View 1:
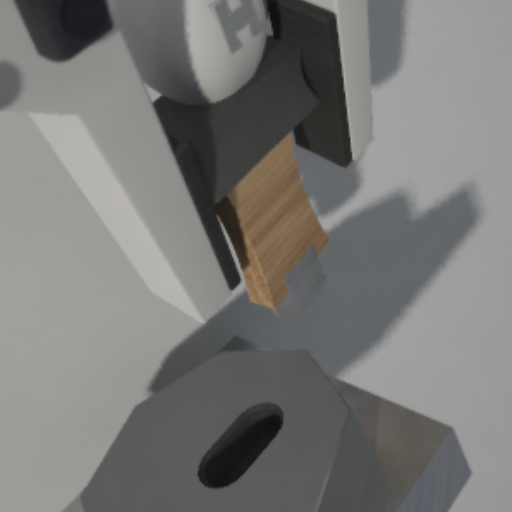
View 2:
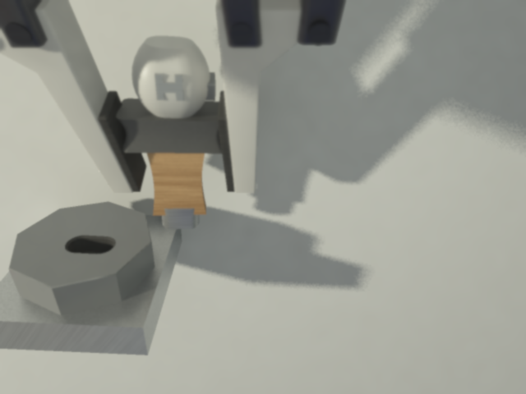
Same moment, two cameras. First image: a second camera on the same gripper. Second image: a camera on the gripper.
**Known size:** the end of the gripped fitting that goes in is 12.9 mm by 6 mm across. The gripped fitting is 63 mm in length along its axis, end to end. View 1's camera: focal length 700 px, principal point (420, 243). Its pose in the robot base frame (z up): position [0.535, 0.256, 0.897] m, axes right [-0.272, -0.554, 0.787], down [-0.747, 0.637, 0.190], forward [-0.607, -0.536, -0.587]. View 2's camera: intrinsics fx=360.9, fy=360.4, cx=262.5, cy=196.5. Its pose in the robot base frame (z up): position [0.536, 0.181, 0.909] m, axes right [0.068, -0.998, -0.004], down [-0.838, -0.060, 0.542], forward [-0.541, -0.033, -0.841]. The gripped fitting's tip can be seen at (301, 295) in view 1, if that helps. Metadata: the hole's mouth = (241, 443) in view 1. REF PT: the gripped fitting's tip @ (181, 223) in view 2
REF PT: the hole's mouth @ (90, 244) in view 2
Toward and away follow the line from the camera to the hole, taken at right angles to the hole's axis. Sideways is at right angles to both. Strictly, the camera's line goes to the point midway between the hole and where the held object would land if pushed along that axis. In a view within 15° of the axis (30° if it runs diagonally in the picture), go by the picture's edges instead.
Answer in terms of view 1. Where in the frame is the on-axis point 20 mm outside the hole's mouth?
(180, 361)
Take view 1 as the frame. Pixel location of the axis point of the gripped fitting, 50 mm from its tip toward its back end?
(201, 47)
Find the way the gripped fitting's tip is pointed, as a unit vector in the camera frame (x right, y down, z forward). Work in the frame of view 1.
[0.17, 0.74, 0.65]
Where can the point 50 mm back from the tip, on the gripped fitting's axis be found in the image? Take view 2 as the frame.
(172, 90)
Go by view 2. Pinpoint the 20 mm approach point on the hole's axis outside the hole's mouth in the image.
(78, 194)
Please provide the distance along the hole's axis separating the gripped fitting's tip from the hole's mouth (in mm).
2.1 mm
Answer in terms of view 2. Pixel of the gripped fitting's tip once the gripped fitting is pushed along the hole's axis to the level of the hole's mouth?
(181, 228)
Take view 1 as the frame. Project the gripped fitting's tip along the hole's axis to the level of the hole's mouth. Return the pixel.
(305, 303)
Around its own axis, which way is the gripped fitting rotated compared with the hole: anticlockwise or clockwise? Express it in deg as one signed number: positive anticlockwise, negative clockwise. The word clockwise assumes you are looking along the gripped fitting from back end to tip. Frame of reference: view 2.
8
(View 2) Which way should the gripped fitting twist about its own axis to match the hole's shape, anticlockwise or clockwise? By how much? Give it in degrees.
clockwise, 8°
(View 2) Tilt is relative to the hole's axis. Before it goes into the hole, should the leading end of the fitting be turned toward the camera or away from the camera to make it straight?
toward
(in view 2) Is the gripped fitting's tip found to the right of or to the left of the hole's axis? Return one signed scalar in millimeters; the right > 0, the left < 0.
30.2
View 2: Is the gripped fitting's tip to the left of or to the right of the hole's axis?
right
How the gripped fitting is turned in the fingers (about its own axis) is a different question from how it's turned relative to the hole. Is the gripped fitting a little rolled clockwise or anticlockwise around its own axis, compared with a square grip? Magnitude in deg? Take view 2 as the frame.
anticlockwise, 7°
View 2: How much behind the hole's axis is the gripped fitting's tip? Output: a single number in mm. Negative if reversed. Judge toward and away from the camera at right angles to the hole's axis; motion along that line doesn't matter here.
0.4
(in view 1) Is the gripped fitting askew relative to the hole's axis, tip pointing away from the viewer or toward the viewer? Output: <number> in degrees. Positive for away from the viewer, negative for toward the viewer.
5
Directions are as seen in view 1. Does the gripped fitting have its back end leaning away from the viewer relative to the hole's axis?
no
